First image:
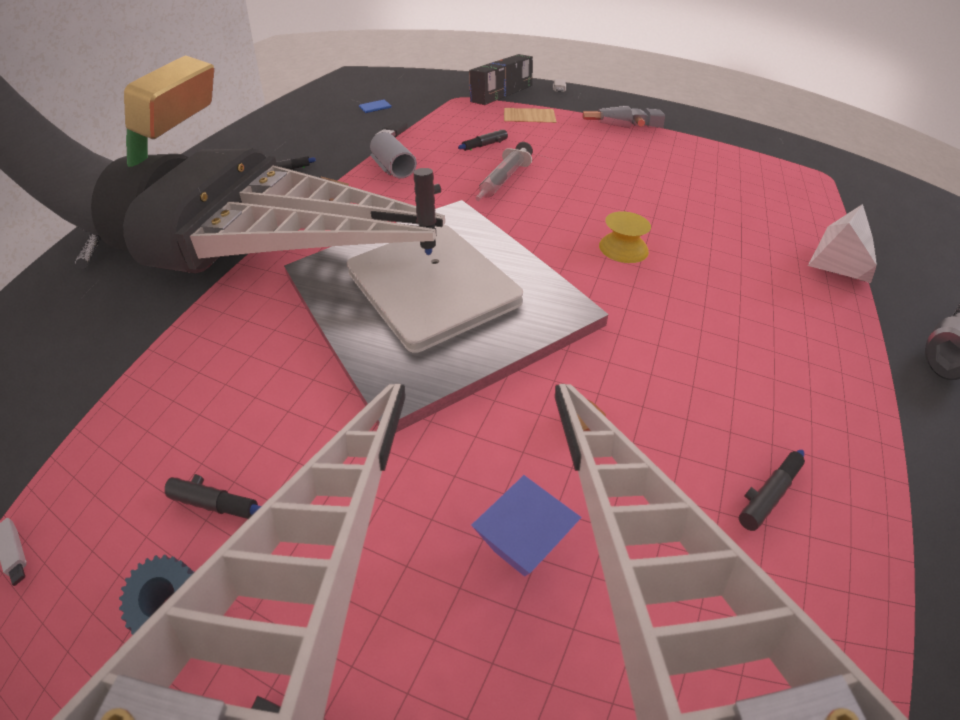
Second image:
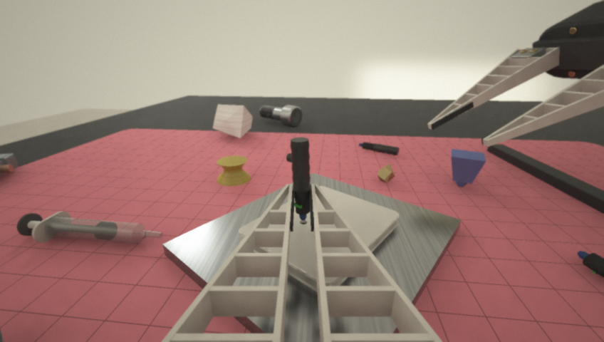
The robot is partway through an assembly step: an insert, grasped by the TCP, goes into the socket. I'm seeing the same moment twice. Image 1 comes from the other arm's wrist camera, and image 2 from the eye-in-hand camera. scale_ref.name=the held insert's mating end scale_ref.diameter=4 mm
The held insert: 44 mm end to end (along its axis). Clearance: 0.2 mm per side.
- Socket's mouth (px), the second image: (303, 222)
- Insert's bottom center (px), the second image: (303, 219)
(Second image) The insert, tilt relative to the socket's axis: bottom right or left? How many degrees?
Right, 2°
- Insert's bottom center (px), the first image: (428, 254)
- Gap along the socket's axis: 3.8 mm
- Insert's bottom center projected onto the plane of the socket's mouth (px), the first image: (429, 260)
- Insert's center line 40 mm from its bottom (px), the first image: (423, 180)
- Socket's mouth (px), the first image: (435, 261)
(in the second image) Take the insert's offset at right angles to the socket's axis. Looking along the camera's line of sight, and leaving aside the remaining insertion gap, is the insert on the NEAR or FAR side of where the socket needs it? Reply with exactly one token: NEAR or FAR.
NEAR
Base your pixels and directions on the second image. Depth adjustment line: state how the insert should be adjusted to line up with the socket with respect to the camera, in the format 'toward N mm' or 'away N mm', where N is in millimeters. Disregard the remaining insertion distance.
away 3.1 mm
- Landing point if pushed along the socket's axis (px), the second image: (303, 225)
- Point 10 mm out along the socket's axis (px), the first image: (433, 244)
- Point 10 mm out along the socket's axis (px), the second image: (303, 206)
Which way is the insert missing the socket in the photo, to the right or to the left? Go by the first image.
It's missing it to the left.
